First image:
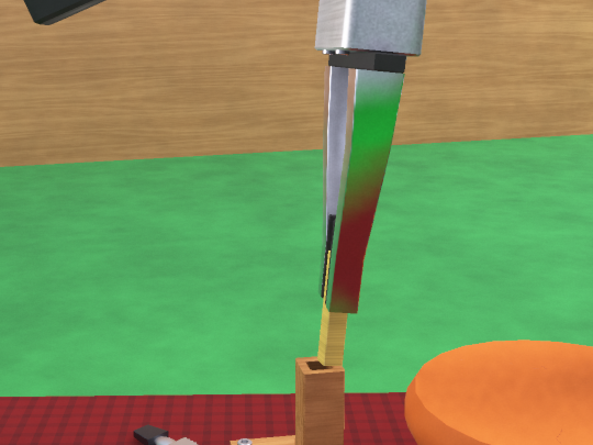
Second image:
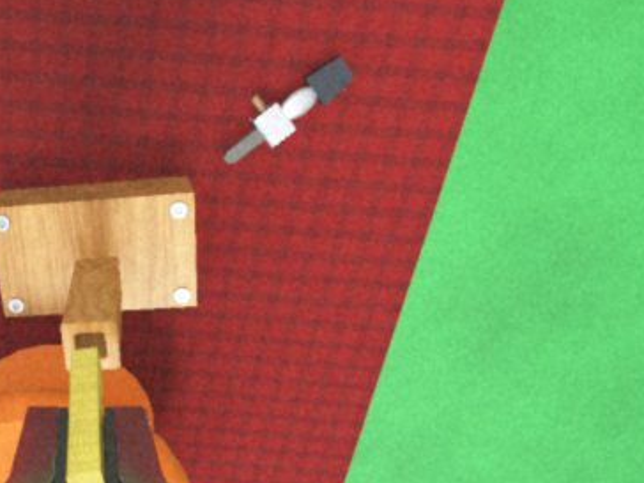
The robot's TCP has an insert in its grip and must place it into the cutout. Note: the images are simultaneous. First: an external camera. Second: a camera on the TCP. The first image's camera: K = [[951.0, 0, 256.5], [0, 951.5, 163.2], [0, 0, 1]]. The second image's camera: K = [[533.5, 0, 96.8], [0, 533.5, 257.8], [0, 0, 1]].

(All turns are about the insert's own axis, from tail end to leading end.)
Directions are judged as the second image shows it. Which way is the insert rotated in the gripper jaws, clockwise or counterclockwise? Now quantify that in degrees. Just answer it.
counterclockwise, 11°
